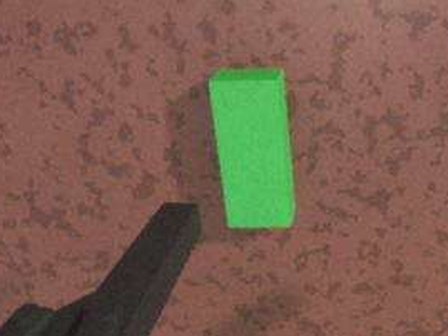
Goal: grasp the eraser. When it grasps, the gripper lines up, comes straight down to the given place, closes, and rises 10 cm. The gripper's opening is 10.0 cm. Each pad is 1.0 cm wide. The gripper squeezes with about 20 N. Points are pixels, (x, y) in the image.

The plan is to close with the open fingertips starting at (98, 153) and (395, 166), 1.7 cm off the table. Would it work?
No.
